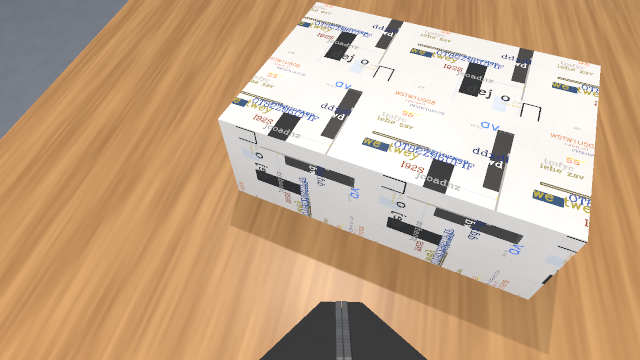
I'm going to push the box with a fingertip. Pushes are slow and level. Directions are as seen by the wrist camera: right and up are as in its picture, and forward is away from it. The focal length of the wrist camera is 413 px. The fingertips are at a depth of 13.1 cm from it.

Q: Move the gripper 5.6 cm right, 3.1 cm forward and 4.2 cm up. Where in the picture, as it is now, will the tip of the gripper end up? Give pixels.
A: [479, 184]

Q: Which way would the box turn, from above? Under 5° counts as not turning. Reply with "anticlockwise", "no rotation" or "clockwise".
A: anticlockwise
